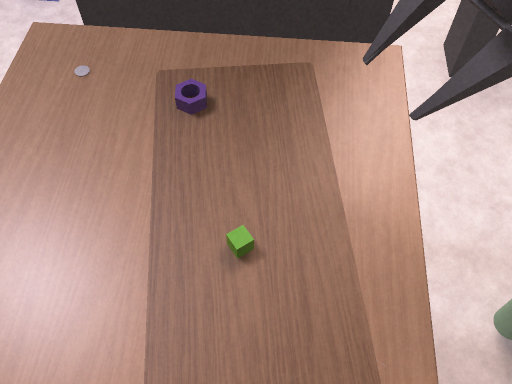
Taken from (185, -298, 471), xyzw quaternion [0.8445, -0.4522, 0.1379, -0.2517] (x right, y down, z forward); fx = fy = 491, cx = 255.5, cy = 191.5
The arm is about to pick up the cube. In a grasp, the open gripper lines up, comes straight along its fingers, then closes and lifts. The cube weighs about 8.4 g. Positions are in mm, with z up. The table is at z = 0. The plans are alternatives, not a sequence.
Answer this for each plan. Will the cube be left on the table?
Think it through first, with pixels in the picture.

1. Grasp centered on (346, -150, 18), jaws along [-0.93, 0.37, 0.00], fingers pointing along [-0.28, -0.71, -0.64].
Open fingertips: (187, 278) and (249, 240)
Their height above the table: 18 mm
Way in: a finger hits the cube at (247, 234).
Answer: Yes.

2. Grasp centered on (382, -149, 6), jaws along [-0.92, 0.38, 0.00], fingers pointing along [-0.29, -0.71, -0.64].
Open fingertips: (209, 255) and (267, 221)
Their height above the table: 6 mm
Way in: clear.
The fingers overlap it by 8 mm from their tips.
Width at the pads: 20 mm
Once gripped, the pads press on it head-on.
Weight: about 8.4 g
Center of mass: (240, 241)
The pads can hold that.
Answer: No.

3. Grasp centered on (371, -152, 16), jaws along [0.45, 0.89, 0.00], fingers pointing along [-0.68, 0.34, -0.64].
Open fingertips: (218, 215) and (252, 271)
Their height above the table: 16 mm
Way in: clear.
The fingers overlap it by 10 mm from their tips.
Width at the pads: 21 mm
Once gripped, the pads press on it head-on.
Weight: about 8.4 g
Center of mass: (240, 241)
The pads can hold that.
Answer: No.

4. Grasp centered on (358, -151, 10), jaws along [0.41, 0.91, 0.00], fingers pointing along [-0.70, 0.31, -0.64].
Open fingertips: (210, 227) and (246, 282)
Their height above the table: 10 mm
Way in: clear.
The fingers overlap it by 20 mm from their tips.
Width at the pads: 20 mm
Once gripped, the pads press on it head-on.
Weight: about 8.4 g
Center of mass: (240, 241)
The pads can hold that.
Answer: No.

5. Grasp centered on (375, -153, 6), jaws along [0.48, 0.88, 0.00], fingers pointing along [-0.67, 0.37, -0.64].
Open fingertips: (223, 217) and (255, 273)
Their height above the table: 6 mm
Way in: clear.
The fingers overlap it by 19 mm from their tips.
Width at the pads: 21 mm
Once gripped, the pads press on it head-on.
Weight: about 8.4 g
Center of mass: (240, 241)
The pads can hold that.
Answer: No.

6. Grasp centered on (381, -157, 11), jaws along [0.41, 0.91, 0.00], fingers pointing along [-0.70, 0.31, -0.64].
Open fingertips: (227, 214) and (264, 267)
Their height above the table: 11 mm
Way in: clear.
The fingers overlap it by 9 mm from their tips.
Width at the pads: 20 mm
Once gripped, the pads press on it head-on.
Weight: about 8.4 g
Center of mass: (240, 241)
The pads can hold that.
Answer: No.

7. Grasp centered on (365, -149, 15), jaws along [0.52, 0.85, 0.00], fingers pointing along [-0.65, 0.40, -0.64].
Open fingertips: (216, 218) and (244, 276)
Their height above the table: 15 mm
Way in: clear.
The fingers overlap it by 13 mm from their tips.
Width at the pads: 22 mm
Once gripped, the pads press on it about 5° from head-on.
Weight: about 8.4 g
Center of mass: (240, 241)
The pads can hold that.
Answer: No.
